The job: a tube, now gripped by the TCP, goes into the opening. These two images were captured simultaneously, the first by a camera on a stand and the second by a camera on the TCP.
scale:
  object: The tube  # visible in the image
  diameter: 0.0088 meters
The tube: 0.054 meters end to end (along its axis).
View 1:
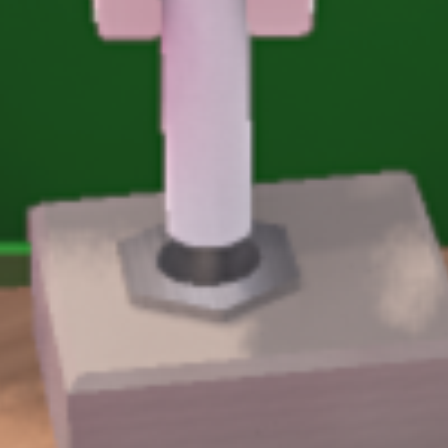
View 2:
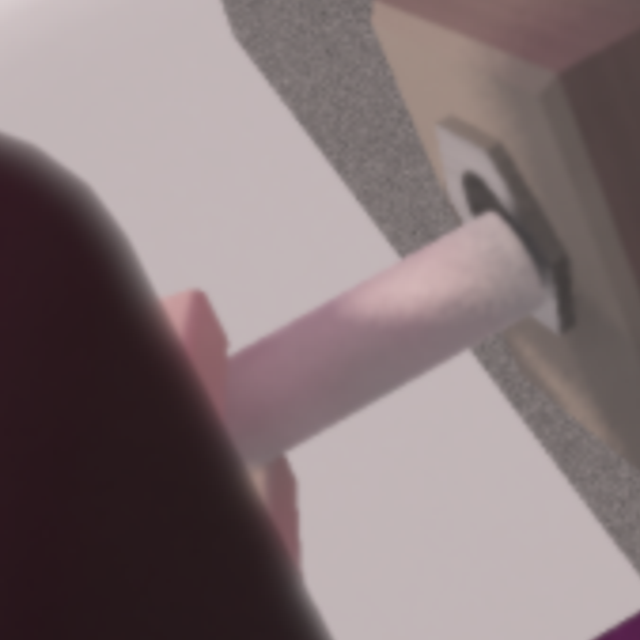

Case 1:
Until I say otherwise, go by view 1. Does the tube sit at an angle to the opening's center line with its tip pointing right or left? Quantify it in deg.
0°
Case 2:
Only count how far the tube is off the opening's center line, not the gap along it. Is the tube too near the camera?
No
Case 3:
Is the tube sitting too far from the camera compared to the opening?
Yes
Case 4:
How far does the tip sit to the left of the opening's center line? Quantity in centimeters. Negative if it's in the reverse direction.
-0.02
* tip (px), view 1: [209, 225]
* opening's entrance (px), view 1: [208, 258]
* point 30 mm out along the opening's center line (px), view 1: [202, 1]
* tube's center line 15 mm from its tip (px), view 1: [206, 99]
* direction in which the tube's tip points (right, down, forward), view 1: [0.02, 0.91, 0.41]
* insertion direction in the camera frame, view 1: [0.02, 0.91, 0.41]
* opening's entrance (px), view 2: [496, 228]
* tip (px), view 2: [514, 259]
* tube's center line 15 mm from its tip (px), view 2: [353, 350]
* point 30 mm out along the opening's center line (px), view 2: [180, 405]
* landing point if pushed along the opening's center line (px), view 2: [525, 253]
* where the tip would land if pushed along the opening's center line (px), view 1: [209, 234]
